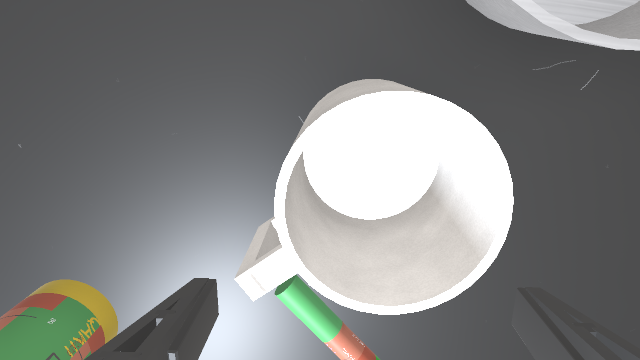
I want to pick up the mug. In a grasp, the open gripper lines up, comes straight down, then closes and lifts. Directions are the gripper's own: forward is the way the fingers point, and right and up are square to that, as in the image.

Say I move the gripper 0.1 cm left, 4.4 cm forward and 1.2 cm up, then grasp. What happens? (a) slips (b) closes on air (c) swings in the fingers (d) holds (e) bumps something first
e

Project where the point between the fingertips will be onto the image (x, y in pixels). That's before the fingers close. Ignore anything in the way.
[354, 212]

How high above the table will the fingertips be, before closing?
6.0 cm
